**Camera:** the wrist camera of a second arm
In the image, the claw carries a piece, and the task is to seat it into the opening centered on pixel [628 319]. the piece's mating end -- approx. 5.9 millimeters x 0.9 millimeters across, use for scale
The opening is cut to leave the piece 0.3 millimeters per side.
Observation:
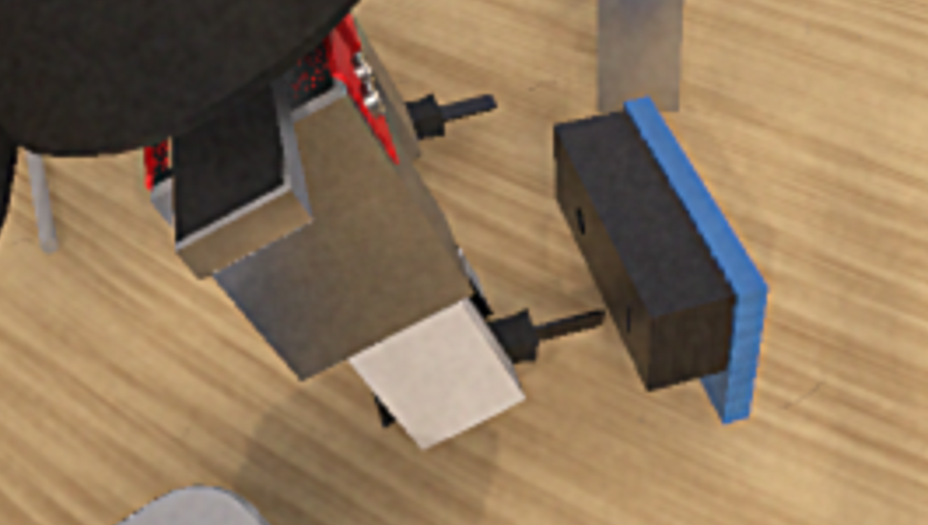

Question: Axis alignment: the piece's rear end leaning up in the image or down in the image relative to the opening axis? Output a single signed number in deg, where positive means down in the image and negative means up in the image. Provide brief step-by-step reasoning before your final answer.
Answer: Tip at (604, 316)
10 mm back along its center line: (554, 329)
If it were straight, that would be at (554, 329)
The difference has a component of 0.4 px down in the image
At about 5.24 px/mm, that's 0.4 / 5.24 = 0.1 mm
Its rear end leans asin(0.1 / 10) = 1° that way, so its tip points up in the image
=> 1
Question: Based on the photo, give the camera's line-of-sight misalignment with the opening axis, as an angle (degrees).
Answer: 76°
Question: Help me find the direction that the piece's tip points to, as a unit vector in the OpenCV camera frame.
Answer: [0.94, -0.20, 0.26]
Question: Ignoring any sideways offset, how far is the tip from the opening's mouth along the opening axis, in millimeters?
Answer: 1.5 mm
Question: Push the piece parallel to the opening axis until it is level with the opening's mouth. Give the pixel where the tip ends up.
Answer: (611, 315)
